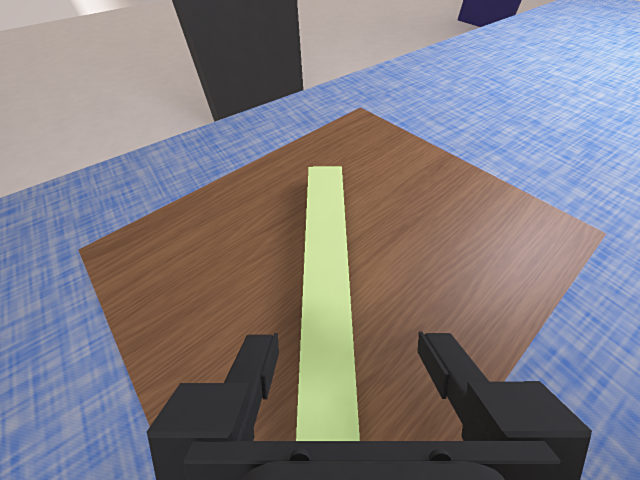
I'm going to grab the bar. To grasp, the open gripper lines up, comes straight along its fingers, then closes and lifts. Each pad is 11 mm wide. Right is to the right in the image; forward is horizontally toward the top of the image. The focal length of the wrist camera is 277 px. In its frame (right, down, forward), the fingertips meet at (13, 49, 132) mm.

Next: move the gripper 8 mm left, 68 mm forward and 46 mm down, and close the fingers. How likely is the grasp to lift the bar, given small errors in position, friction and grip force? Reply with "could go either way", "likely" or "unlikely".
likely

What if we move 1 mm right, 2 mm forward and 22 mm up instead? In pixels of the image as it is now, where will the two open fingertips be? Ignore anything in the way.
(274, 322) and (433, 320)
